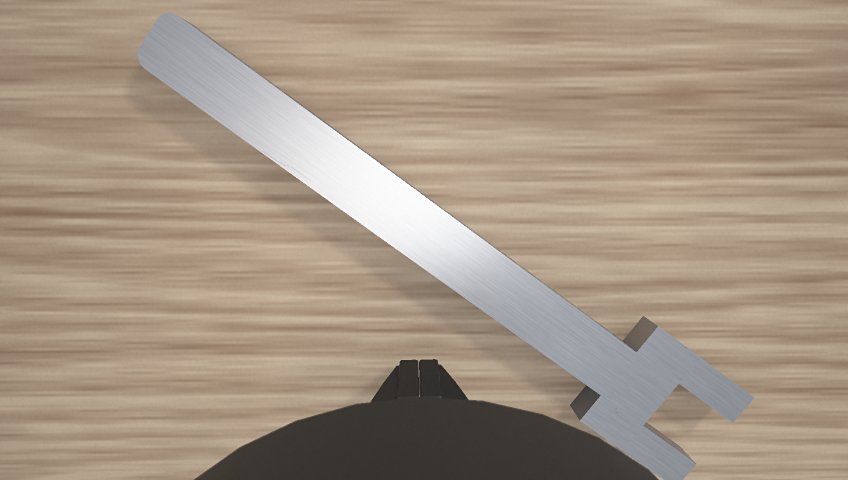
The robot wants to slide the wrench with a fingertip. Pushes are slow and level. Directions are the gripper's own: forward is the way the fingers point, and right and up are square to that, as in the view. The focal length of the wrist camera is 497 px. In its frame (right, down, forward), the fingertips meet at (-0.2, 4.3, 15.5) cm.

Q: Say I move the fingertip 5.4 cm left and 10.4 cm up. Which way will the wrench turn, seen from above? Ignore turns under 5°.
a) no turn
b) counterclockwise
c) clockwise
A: c

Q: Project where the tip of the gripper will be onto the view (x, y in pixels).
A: (217, 29)

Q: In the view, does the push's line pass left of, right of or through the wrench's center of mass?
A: Left of it
